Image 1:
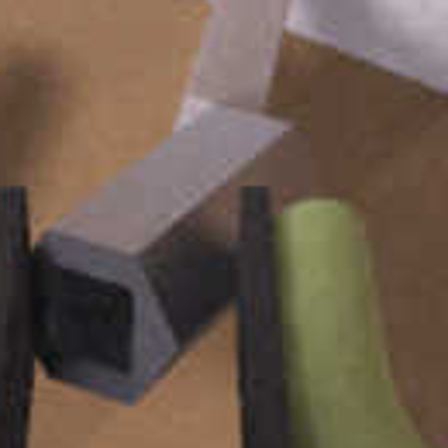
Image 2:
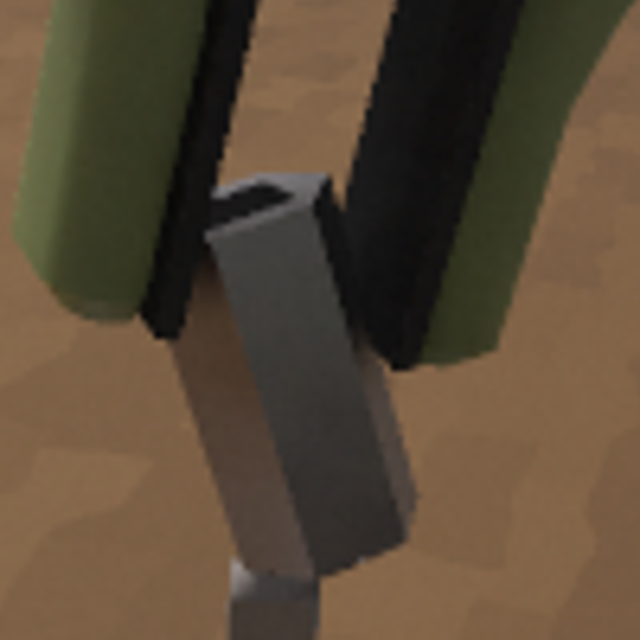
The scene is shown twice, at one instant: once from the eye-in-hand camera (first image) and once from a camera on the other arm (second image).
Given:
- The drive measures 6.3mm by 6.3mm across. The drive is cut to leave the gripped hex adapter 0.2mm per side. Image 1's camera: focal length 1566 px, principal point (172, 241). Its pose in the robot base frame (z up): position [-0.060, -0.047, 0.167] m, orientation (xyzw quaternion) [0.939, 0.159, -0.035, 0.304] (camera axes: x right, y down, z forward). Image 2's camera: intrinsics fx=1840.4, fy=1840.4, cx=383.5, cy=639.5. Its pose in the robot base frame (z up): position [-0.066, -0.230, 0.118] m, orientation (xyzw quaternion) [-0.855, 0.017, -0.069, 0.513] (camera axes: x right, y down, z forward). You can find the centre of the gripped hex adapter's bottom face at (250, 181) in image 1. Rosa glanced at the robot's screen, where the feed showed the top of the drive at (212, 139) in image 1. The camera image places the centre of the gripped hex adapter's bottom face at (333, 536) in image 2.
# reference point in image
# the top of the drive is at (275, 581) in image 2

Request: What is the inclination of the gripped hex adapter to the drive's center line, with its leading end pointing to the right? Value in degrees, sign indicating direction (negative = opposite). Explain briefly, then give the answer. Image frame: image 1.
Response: Leading end at (250, 181)
20 mm back along its center line: (121, 291)
If it were straight, that would be at (214, 336)
The difference has a component of 101.1 px to the left
At about 14.62 px/mm, that's 101.1 / 14.62 = 6.9 mm
Its back end leans asin(6.9 / 20) = 20° that way, so its leading end points to the right
Answer: +20
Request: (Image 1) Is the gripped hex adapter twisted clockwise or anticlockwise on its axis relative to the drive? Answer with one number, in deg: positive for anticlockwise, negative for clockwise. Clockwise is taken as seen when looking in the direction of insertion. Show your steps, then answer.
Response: Across its leading end, its midline runs from (179, 162) to (324, 201)
Matched to the drive, that would run from (183, 139) to (318, 224)
So it's rolled about 19° anticlockwise
Answer: +19
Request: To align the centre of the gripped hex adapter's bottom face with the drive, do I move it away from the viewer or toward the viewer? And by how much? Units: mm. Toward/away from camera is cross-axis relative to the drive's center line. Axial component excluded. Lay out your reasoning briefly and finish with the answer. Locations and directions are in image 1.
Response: Image 1: leading end at (250, 181), drive at (212, 139)
Image 2: leading end at (333, 536), drive at (275, 581)
Let g be the gap along the axis, d the offset away from image 1's camera, and s the offset to the right in image 1
s ≈ 3.7 mm
In image 1 it looks 2.3 mm out along the axis: 0.53 g + 0.85 d - 0.02 s = 2.3
In image 2 it looks 3.5 mm out along the axis: 0.9 g - 0.43 d + 0.08 s = 3.5
Solving: g = 3.8 mm, d = 0.4 mm
Answer: toward, 0.4 mm
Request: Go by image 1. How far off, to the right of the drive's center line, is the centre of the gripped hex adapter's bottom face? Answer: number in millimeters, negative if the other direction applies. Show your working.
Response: Leading end at (250, 181), drive at (212, 139)
Gap along the axis ≈ 3.8 mm
Pushed straight on, it lands at (256, 156)
Its miss has a component of 46.5 px to the right
Scale that way ≈ 12.43 px/mm
Offset = 46.5 / 12.43 = 3.7 mm
Answer: +3.7
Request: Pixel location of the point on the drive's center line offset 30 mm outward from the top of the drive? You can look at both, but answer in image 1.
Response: (146, 374)
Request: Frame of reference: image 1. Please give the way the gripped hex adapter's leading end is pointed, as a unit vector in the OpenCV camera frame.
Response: [0.48, -0.41, 0.78]
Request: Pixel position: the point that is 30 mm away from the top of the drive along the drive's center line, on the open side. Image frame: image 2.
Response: (310, 157)
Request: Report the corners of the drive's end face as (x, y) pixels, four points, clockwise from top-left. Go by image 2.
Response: (231, 558), (319, 564), (321, 604), (229, 598)
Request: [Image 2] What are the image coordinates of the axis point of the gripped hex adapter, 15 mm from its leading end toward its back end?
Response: (273, 339)
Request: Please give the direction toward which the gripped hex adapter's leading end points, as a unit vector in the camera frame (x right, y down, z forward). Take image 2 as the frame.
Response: [0.25, 0.84, 0.48]
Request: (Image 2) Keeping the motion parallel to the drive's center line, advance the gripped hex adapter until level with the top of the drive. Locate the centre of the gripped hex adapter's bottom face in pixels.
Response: (328, 584)
